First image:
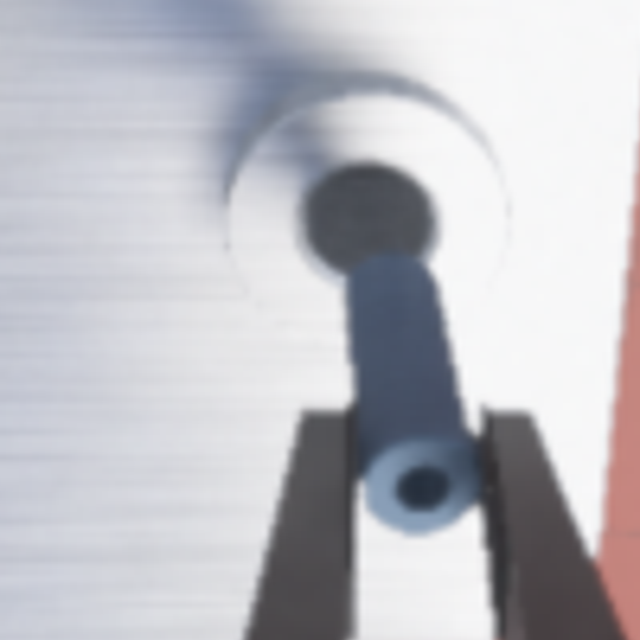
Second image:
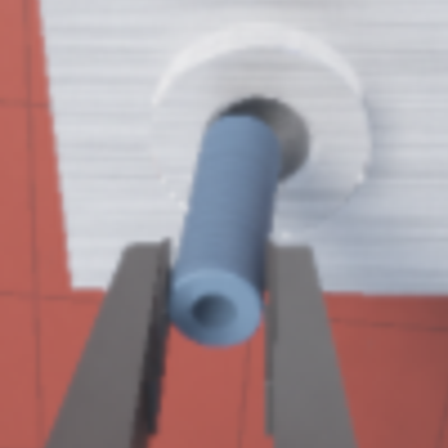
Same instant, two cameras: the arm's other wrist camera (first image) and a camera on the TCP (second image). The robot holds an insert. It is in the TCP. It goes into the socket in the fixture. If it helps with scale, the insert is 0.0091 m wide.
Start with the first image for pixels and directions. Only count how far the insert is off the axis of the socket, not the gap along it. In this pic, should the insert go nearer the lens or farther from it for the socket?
Nearer

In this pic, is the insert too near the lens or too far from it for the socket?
Too far

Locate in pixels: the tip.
[392, 298]

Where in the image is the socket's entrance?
[368, 227]

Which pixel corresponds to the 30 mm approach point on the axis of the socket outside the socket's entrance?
[380, 403]

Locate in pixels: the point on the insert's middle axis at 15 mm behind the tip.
[406, 387]

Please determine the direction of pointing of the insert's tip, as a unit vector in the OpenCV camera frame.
[-0.16, -0.43, 0.89]

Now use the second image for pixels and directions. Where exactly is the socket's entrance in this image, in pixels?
[260, 146]

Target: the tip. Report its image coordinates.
[240, 151]

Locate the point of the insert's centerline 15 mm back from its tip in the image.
[228, 226]

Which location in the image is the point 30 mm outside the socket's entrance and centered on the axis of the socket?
[249, 299]

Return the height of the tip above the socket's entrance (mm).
7.2

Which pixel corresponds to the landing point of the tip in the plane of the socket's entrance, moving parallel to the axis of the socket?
[243, 120]

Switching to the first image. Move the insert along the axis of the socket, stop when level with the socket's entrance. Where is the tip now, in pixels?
[389, 260]
